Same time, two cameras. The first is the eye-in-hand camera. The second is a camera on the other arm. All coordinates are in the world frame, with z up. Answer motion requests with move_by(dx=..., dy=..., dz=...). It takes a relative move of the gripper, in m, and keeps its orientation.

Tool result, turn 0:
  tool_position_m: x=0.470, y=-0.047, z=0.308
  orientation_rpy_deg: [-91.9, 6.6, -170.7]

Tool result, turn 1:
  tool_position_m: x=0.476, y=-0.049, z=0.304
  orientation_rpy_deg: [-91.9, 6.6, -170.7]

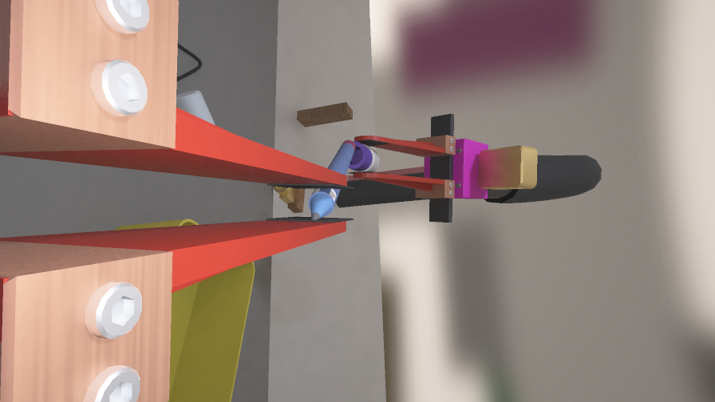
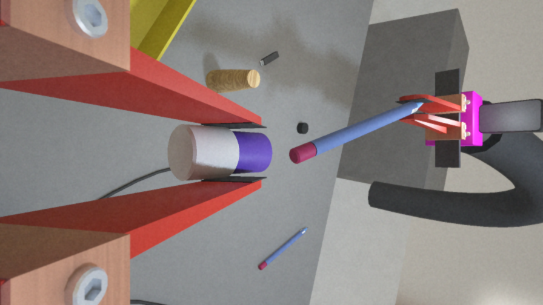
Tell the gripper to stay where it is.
move_by(dx=0.000, dy=0.000, dz=0.000)
